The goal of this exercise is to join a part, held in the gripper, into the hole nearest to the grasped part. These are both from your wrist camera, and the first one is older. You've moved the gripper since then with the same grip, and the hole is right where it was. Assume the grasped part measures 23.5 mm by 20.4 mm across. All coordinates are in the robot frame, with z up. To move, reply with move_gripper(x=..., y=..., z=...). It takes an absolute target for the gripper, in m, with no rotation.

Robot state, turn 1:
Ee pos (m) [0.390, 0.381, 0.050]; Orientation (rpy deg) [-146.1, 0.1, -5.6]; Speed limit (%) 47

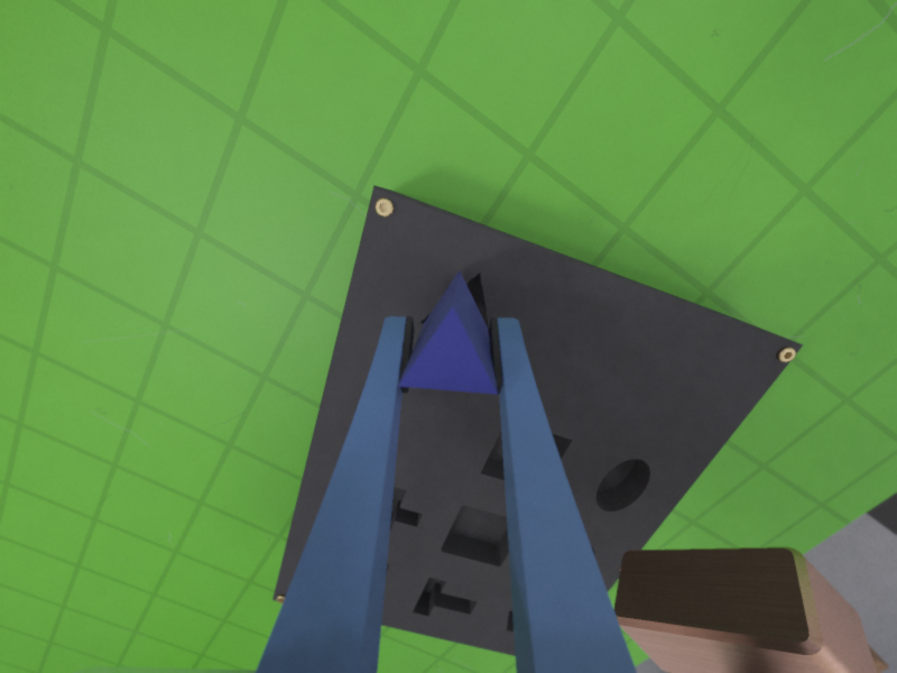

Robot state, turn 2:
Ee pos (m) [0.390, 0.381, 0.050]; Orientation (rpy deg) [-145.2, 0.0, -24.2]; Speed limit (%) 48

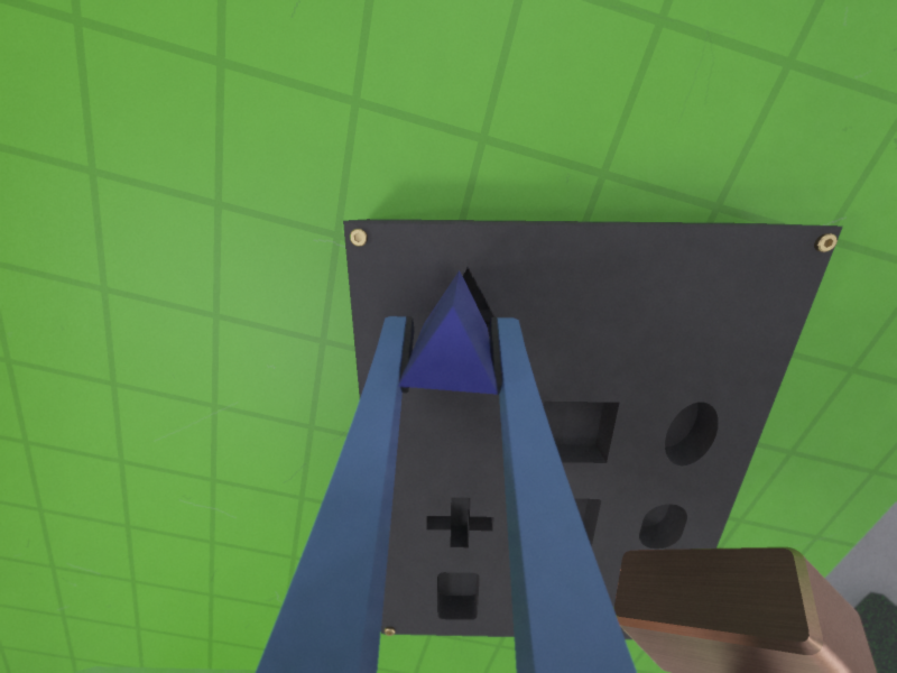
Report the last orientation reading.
[-145.2, 0.0, -24.2]
